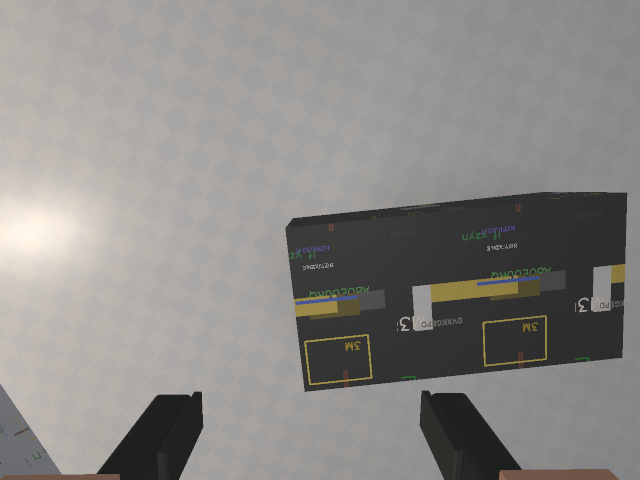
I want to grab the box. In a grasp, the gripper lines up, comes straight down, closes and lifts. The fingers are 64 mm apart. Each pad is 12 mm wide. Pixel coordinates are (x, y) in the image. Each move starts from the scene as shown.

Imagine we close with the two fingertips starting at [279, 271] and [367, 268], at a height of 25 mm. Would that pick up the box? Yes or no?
No

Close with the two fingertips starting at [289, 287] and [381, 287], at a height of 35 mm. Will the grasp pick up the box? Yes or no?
No

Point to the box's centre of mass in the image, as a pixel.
[437, 279]
